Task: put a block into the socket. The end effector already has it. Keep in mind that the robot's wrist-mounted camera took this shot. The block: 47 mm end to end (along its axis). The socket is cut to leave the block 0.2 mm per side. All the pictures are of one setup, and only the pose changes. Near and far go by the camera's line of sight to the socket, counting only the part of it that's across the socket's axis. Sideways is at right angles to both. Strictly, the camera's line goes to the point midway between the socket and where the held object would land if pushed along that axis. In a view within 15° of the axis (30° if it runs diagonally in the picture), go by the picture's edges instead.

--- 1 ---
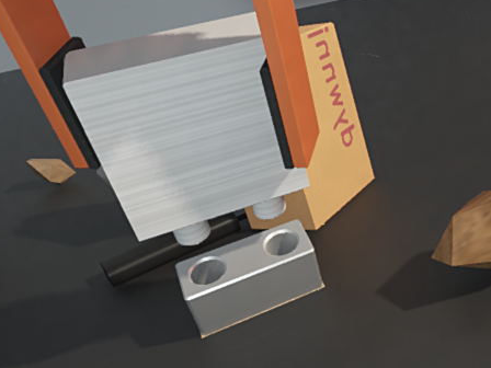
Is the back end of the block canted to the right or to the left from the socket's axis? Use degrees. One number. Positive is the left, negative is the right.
0

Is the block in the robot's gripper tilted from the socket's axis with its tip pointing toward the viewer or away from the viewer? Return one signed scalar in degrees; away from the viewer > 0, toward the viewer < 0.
-5

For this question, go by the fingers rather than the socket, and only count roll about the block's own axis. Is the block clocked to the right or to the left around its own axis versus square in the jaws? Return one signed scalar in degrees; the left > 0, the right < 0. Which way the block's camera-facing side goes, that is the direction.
-28

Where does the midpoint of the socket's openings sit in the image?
(245, 256)

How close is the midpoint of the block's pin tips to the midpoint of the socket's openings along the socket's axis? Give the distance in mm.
7.8 mm

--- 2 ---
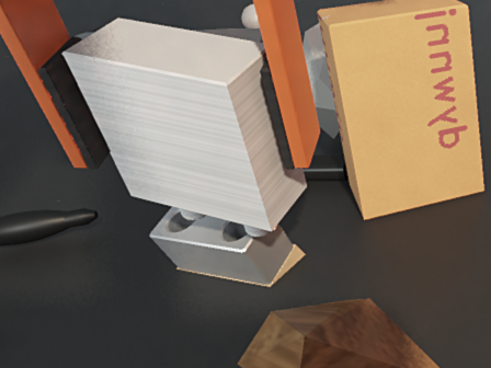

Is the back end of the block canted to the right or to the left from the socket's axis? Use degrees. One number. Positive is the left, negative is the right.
-12

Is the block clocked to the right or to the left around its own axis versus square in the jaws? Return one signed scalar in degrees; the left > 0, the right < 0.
18

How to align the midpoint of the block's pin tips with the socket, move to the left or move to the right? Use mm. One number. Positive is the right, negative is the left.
-4.5

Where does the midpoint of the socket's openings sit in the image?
(208, 223)

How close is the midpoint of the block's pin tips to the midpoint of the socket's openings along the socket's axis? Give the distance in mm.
3.2 mm

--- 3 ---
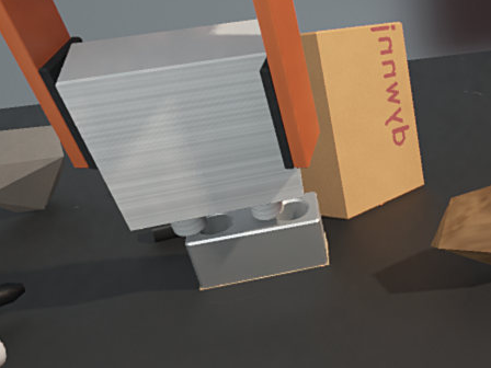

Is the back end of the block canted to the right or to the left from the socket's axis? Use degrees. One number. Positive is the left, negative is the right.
2

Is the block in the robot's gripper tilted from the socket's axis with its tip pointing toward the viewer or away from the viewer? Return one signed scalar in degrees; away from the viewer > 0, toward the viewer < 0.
6

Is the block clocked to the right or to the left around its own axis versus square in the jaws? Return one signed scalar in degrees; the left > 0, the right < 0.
-17

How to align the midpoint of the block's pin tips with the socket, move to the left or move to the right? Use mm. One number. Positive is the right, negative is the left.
5.3

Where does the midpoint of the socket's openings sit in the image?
(253, 216)

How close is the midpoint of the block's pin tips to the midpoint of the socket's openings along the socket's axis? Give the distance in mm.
0.7 mm

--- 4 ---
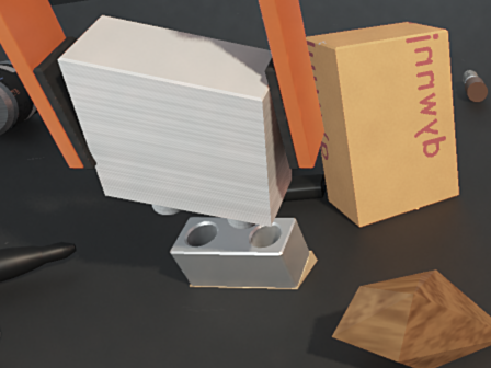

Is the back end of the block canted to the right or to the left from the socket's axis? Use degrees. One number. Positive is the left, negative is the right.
-11

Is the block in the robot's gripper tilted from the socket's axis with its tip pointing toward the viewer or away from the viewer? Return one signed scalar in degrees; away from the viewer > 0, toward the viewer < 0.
12

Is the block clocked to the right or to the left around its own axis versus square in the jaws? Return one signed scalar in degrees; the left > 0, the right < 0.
5

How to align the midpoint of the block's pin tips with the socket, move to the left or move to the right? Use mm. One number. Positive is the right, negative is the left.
2.8

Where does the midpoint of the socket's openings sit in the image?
(233, 234)

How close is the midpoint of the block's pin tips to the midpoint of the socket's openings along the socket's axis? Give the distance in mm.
13.5 mm

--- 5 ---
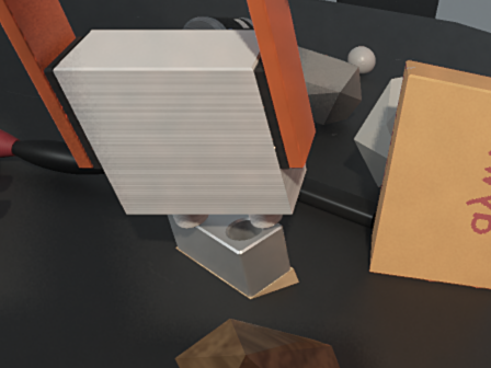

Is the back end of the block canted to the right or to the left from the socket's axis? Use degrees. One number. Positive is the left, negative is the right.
4

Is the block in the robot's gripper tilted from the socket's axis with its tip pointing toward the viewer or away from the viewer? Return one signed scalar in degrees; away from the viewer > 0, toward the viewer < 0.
6

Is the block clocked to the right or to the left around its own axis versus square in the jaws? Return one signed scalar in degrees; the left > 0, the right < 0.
0

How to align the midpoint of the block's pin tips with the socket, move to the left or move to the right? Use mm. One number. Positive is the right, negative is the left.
-1.6

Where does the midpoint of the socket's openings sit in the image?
(222, 214)

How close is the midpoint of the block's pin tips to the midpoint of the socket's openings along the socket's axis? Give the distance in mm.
1.4 mm

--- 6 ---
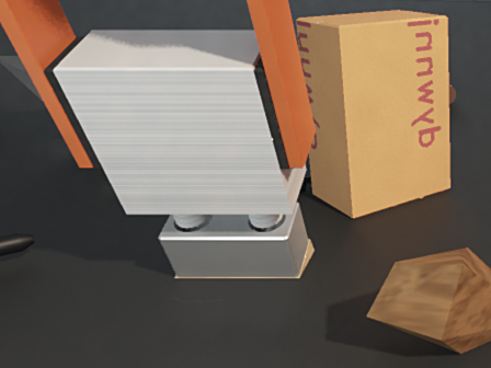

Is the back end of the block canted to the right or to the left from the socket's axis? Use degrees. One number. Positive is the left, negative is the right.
0

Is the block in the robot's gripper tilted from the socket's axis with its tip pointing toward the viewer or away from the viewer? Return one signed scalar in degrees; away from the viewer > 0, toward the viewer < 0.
0

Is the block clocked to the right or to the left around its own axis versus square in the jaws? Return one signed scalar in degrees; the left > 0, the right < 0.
0

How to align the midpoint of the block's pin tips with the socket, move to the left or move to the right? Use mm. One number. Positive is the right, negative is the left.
0.0

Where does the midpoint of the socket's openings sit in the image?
(230, 218)

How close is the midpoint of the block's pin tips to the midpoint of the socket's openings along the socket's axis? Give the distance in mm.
0.1 mm

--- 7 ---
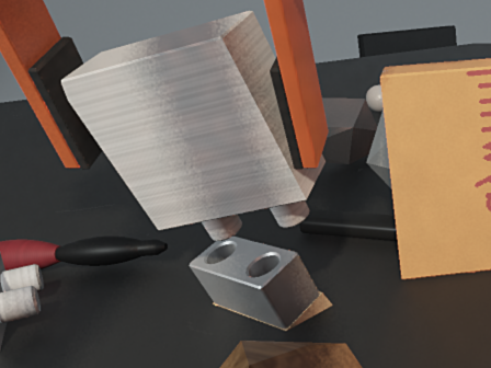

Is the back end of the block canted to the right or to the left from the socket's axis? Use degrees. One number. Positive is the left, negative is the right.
0

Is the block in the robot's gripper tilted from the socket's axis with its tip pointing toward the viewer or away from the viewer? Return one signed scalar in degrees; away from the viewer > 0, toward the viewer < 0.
-1

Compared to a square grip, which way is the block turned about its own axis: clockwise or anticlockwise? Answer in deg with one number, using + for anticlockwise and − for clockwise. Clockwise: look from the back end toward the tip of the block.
-4

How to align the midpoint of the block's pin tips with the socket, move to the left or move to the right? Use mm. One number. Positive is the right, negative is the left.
-7.9

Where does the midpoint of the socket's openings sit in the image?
(241, 258)

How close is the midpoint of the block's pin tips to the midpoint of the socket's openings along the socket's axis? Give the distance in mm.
10.3 mm
